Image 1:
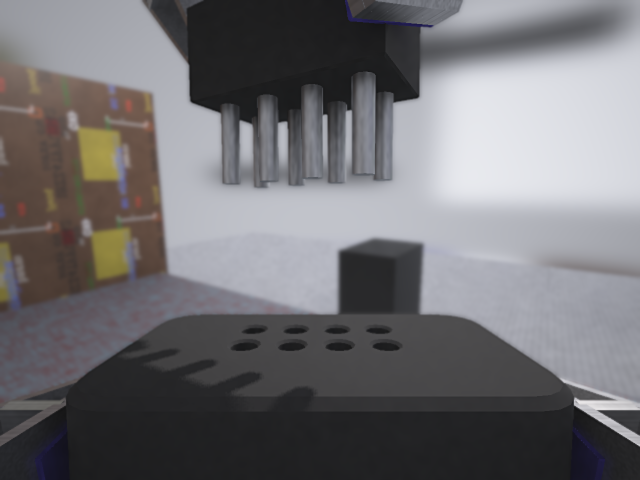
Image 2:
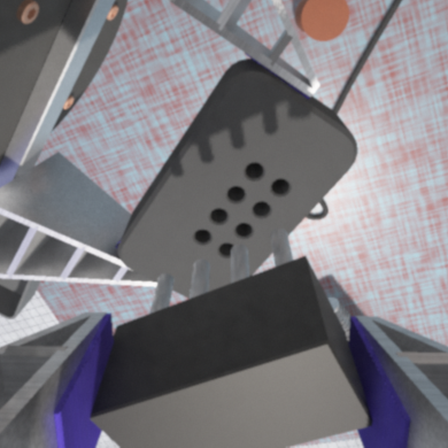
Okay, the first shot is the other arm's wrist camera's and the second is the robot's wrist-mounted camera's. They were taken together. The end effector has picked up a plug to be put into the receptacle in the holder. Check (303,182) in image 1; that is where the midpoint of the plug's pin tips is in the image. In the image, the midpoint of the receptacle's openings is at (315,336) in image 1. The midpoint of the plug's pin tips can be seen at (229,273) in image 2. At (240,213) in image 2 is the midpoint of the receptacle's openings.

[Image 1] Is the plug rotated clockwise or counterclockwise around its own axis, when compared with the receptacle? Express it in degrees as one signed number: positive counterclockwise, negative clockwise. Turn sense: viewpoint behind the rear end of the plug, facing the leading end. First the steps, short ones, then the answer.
Across its leading end, its midline runs from (242,186) to (381,177)
Matched to the receptacle, that would run from (223,182) to (384,181)
So it's rolled about 29° clockwise
=> -29

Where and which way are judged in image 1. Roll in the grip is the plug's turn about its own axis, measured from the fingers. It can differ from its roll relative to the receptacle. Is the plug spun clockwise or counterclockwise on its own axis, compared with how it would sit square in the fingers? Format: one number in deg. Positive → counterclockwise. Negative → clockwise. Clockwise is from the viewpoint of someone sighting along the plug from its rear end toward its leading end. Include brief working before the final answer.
Across its leading end, its midline runs from (242,186) to (381,177)
Square in the fingers, that would run from (268,188) to (356,173)
So it's rolled about 27° counterclockwise
=> 27

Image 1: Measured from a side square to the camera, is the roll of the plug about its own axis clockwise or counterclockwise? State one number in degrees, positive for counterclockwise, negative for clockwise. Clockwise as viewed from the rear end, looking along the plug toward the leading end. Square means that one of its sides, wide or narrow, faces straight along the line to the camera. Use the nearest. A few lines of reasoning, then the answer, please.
Across its leading end, its midline runs from (242,186) to (381,177)
Square to the camera, that would run from (222,182) to (383,182)
So it's rolled about 32° clockwise
=> -32

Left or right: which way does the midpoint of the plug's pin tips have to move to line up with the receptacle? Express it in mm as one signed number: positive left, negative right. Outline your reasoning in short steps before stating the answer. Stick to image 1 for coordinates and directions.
Leading end at (303,182), receptacle at (315,336)
Gap along the axis ≈ 27.2 mm
Pushed straight in, it lands at (304,345)
Its miss has a component of 11.0 px left
Scale that way ≈ 5.72 px/mm
Offset = 11.0 / 5.72 = 1.9 mm
=> -1.9

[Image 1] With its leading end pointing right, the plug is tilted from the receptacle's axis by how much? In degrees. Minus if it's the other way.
0

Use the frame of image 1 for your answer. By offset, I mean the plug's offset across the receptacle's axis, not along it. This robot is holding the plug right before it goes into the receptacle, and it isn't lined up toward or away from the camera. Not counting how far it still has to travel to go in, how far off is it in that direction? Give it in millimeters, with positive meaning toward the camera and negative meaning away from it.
+4.3 mm
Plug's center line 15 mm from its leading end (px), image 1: (303,87)
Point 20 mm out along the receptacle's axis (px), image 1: (315,226)
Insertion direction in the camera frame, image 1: [0.00, 1.00, 0.06]
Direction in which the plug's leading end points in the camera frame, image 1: [0.01, 1.00, 0.07]
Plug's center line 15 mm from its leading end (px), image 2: (229,337)
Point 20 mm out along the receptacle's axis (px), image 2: (242,264)
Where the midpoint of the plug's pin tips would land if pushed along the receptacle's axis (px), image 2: (230,200)
